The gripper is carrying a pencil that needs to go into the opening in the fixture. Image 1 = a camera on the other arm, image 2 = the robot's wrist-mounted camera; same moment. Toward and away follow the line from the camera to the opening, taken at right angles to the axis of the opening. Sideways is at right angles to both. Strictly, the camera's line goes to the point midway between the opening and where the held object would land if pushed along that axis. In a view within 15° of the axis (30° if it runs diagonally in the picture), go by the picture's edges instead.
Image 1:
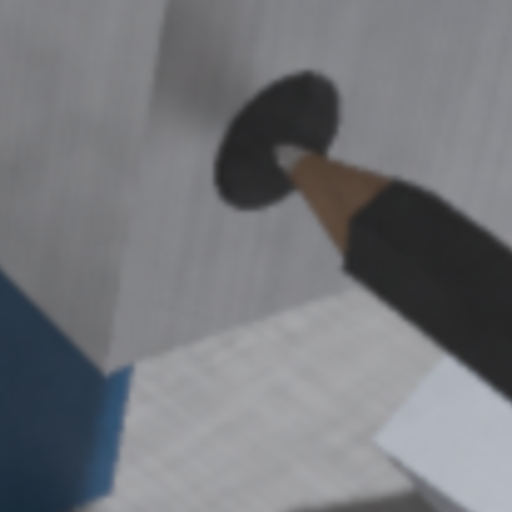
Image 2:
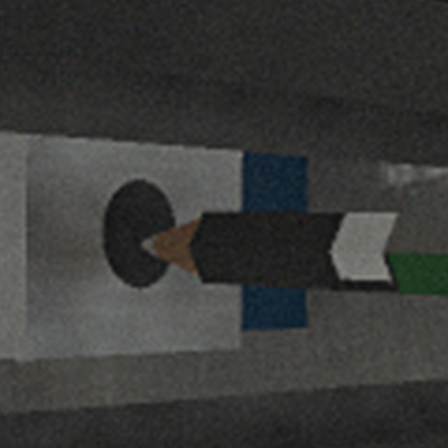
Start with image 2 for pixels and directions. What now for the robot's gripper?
Swing the pencil's back end 4.0° away from the viewer, pivoting on its leading end. Move the pencil 1.0 mm toward the top of the picture. Then push it straight in.
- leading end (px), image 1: [278, 148]
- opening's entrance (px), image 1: [278, 141]
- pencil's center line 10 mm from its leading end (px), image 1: [381, 226]
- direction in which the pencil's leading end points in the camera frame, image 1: [-0.46, -0.39, 0.80]
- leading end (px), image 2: [144, 244]
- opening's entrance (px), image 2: [140, 233]
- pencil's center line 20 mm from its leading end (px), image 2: [288, 249]
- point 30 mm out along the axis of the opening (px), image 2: [378, 229]
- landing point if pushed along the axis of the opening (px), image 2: [136, 244]
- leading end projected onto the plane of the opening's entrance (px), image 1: [266, 139]
